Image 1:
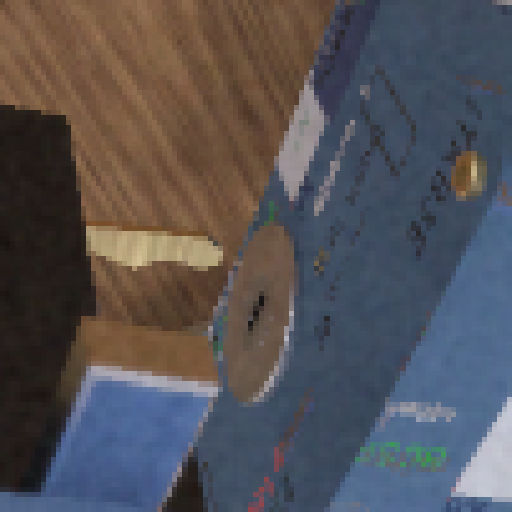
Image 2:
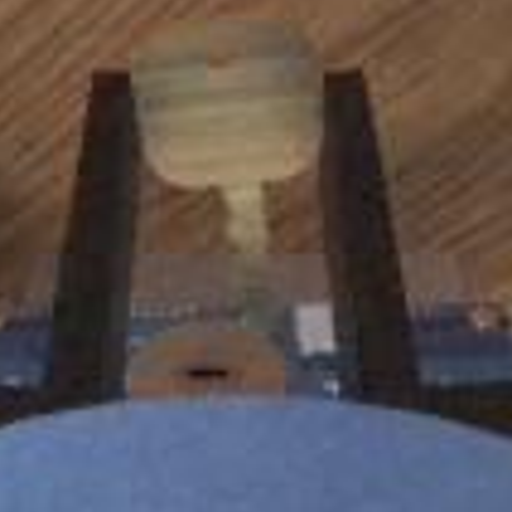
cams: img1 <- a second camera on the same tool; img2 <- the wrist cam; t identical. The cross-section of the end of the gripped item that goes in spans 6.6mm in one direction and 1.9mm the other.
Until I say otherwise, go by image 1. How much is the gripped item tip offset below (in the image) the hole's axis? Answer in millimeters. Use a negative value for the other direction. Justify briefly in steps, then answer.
Leading end at (220, 255), hole at (256, 312)
Gap along the axis ≈ 9.0 mm
Pushed straight in, it lands at (276, 264)
Its miss has a component of 50.5 px up in the image
Scale that way ≈ 6.52 px/mm
Offset = 50.5 / 6.52 = 7.7 mm
Final answer: -7.7

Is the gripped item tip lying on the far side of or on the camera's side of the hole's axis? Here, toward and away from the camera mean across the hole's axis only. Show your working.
Image 1: leading end at (220, 255), hole at (256, 312)
Image 2: leading end at (260, 333), hole at (207, 373)
Let g be the gap along the axis, d the offset away from image 1's camera, and s the offset downward in image 1
s ≈ -7.7 mm
In image 1 it looks 6.6 mm out along the axis: 0.94 g + 0.35 d + 0.01 s = 6.6
In image 2 it looks 9.2 mm across the axis (right is positive): -0.51 d - 0.86 s = 9.2
Solving: g = 9.0 mm, d = -5.1 mm
Final answer: camera's side
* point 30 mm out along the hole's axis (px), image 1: (69, 282)
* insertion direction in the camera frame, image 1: [0.98, 0.17, 0.09]
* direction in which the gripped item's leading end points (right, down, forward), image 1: [0.99, 0.10, 0.03]
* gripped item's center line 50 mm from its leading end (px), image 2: (224, 78)
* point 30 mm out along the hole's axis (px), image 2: (201, 238)
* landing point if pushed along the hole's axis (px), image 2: (260, 371)
